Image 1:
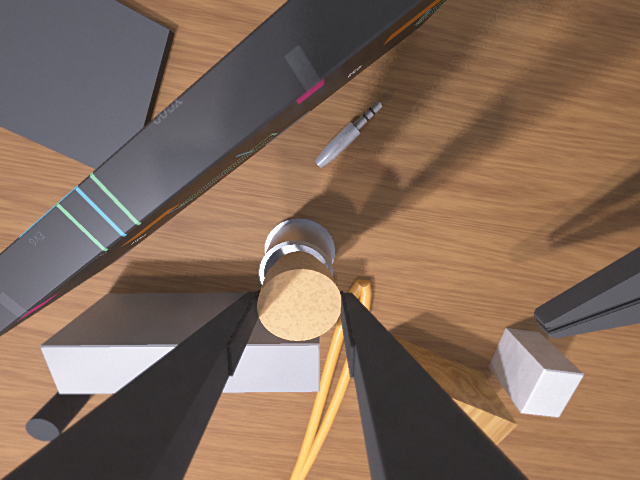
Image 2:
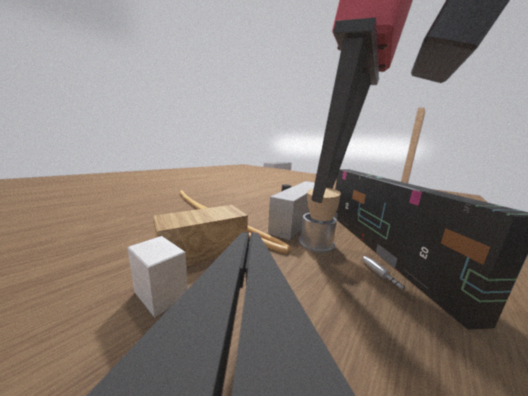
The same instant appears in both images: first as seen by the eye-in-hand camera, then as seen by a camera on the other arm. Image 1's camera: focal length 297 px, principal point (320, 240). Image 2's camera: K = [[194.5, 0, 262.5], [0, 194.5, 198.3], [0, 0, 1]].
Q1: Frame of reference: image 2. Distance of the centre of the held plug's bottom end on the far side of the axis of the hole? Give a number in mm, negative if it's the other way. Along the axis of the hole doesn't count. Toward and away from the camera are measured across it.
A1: -1
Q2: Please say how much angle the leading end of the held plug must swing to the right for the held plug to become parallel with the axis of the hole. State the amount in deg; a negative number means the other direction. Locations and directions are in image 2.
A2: -3
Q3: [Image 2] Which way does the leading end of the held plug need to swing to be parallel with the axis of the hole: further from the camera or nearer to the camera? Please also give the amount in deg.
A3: Nearer, 5 deg
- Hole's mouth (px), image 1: (296, 274)
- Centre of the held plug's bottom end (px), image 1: (297, 273)
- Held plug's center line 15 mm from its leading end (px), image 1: (299, 293)
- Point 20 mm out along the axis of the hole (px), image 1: (292, 300)
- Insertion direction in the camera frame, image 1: [0.00, -0.35, 0.94]
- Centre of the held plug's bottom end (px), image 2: (321, 216)
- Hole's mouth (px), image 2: (319, 218)
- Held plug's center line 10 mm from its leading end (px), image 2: (322, 206)
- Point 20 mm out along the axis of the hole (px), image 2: (322, 197)
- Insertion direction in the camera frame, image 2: [-0.04, 0.96, 0.26]
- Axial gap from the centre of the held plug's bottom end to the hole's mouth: 3 mm
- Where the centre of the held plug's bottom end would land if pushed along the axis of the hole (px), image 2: (321, 218)
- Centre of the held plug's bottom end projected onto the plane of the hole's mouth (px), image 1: (298, 270)
